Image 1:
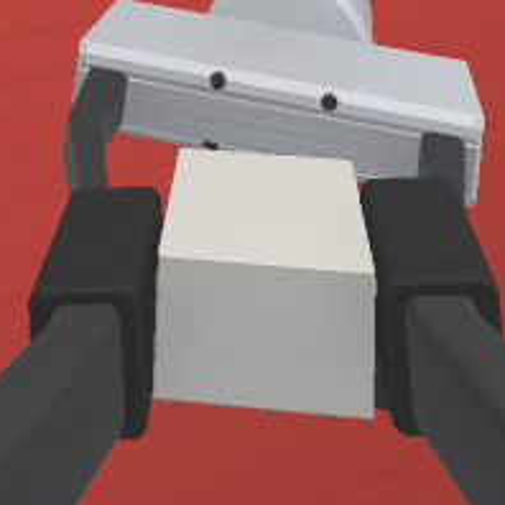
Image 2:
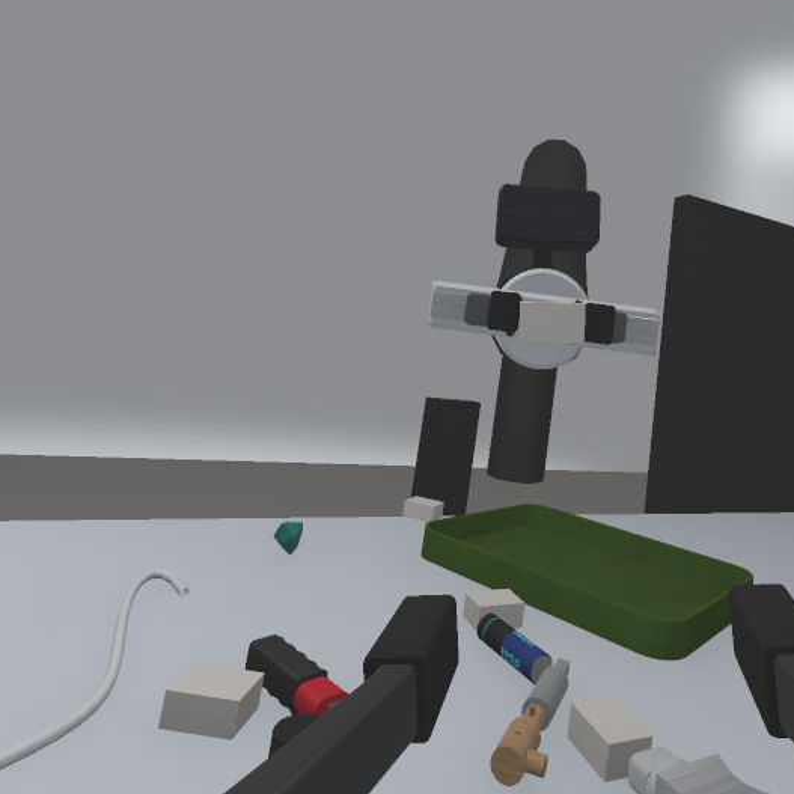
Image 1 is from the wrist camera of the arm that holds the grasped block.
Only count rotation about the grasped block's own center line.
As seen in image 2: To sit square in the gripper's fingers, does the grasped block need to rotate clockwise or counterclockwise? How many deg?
Clockwise, 6°
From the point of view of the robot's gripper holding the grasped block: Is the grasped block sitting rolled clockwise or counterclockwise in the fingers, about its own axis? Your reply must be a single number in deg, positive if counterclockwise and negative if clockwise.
-6
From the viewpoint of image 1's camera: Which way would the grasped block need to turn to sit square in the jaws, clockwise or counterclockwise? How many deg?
Counterclockwise, 6°
